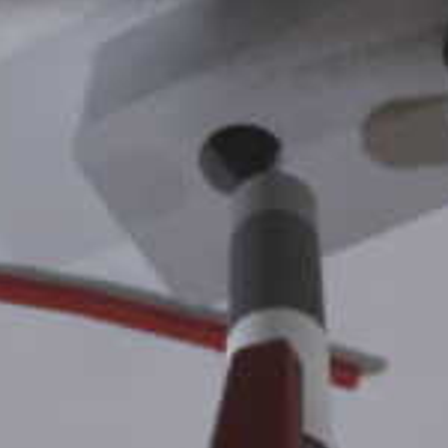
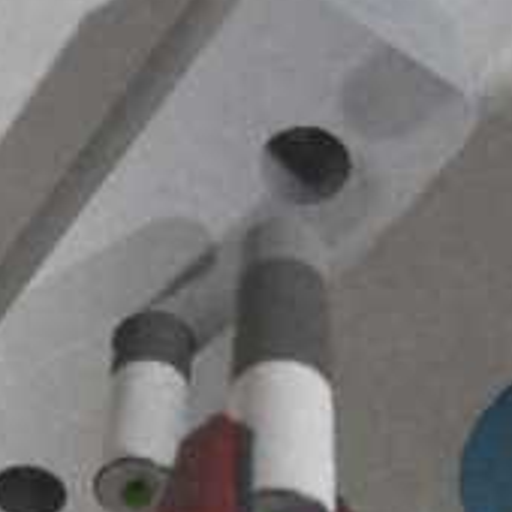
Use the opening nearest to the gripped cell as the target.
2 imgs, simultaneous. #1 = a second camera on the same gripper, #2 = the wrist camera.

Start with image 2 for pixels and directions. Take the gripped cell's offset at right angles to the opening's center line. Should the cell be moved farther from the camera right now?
No

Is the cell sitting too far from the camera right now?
Yes

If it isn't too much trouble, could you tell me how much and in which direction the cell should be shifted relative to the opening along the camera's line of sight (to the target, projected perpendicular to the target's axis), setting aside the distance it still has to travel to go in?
3.6 mm toward the camera

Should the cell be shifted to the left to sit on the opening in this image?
No
